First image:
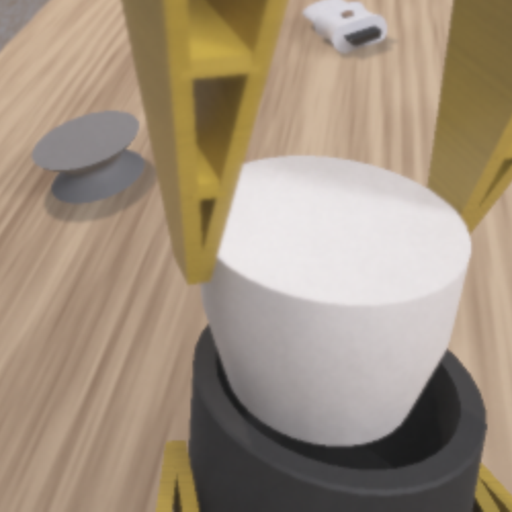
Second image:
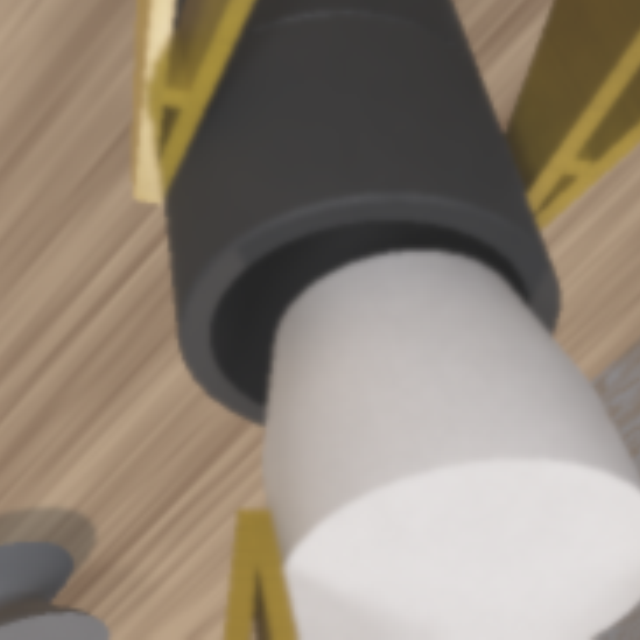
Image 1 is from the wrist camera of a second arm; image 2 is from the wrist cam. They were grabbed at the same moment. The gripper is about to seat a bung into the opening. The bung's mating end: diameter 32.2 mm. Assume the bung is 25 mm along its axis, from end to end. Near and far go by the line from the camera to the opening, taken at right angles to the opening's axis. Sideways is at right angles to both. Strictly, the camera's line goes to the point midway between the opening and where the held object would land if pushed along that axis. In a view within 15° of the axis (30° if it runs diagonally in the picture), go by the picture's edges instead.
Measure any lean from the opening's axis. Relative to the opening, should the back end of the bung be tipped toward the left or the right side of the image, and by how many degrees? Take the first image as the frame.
Toward the right side, 1.6 degrees
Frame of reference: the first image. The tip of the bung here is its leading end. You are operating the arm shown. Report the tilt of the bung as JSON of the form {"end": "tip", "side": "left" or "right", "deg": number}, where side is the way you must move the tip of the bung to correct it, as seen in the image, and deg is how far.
{"end": "tip", "side": "left", "deg": 1.6}
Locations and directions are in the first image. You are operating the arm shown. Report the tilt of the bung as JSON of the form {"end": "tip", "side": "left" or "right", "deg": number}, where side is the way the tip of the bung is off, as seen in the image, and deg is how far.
{"end": "tip", "side": "right", "deg": 1.6}
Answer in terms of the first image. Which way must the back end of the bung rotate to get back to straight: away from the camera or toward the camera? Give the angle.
Away from the camera, 2.1°
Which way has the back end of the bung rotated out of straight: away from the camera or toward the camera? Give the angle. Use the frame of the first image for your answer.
Toward the camera, 2.1°
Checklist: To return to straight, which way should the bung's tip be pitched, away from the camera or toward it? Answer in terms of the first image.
The tip should be pitched 2.1° toward the camera.
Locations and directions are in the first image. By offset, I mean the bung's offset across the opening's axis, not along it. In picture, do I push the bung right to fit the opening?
Yes
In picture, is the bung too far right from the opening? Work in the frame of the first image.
No
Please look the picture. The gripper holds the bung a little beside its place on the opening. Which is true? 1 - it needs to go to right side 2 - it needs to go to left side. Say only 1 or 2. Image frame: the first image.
1
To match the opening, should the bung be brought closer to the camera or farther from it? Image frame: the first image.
Farther
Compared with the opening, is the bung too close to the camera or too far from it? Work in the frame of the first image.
Too close
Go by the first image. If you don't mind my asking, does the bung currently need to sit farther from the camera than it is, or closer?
farther
